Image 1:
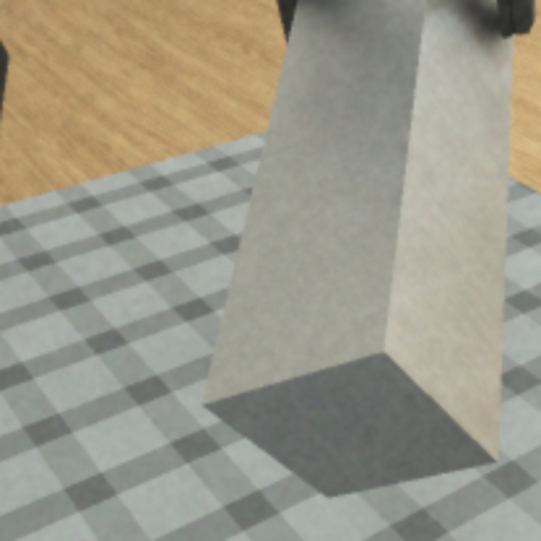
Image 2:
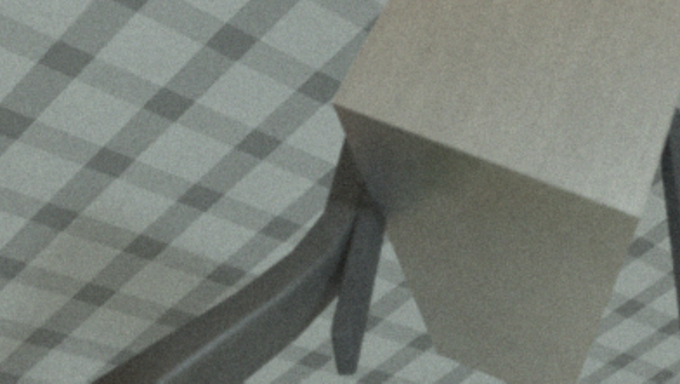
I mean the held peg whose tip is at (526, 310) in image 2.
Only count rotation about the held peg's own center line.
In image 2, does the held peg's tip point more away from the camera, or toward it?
away
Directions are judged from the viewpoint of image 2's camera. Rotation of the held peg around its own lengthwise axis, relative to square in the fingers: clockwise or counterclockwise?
clockwise
